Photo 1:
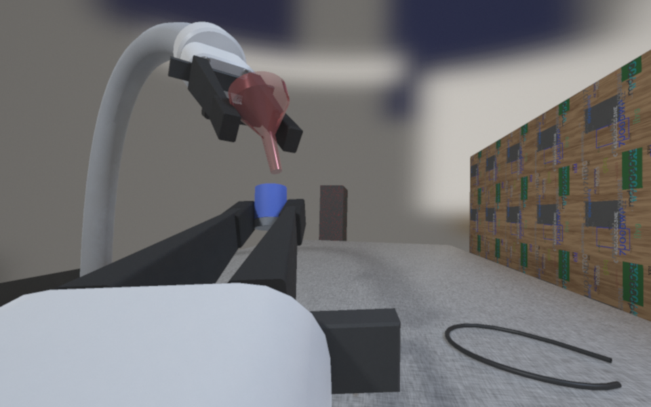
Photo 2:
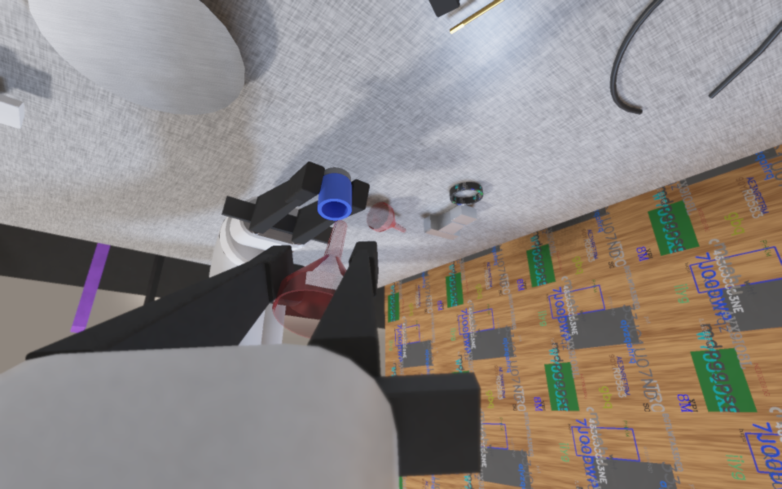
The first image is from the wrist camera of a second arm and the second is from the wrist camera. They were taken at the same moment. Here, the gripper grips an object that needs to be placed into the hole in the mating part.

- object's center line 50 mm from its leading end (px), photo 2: [321, 300]
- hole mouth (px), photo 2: [334, 209]
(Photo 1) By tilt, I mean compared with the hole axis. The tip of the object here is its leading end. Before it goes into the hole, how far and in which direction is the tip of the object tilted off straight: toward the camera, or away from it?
6.2° toward the camera
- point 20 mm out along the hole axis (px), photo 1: [271, 156]
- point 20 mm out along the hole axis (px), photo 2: [334, 239]
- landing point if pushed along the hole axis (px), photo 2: [341, 209]
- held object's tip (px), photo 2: [340, 224]
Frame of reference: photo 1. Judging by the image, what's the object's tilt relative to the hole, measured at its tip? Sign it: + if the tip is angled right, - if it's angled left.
11.8°
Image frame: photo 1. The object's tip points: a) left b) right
b
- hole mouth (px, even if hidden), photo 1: [270, 188]
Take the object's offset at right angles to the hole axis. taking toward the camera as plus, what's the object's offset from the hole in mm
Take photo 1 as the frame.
-2 mm
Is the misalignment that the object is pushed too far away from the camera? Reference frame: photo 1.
Yes
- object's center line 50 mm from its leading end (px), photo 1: [260, 103]
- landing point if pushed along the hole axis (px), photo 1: [276, 188]
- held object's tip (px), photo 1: [276, 171]
